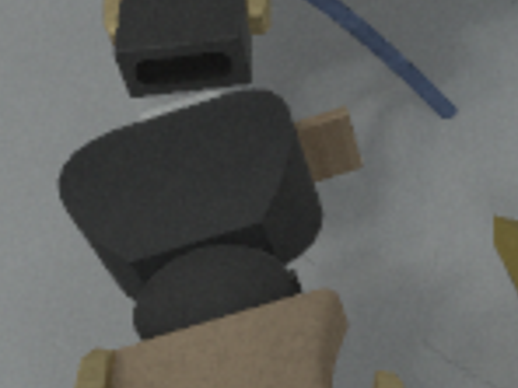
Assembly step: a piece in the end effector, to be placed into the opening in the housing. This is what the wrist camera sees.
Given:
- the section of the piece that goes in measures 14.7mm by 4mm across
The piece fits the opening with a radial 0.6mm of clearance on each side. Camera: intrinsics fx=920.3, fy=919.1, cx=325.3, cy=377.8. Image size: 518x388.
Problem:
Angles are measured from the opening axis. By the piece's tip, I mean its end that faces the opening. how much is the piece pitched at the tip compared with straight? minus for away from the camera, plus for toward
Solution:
-3°
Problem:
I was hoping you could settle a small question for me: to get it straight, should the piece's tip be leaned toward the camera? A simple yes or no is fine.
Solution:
Yes
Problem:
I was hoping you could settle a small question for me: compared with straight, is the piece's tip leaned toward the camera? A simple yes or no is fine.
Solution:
No
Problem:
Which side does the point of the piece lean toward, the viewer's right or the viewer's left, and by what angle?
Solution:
The viewer's left, 9°
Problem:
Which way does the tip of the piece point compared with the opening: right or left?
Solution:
Left
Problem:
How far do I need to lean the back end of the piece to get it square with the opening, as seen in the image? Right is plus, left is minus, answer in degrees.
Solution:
-9°
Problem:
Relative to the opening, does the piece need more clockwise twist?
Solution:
Yes.
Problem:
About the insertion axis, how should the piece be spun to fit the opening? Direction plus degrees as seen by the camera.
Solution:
CW 6°
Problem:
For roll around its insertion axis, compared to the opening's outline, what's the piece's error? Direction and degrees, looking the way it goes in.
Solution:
Counterclockwise 6°
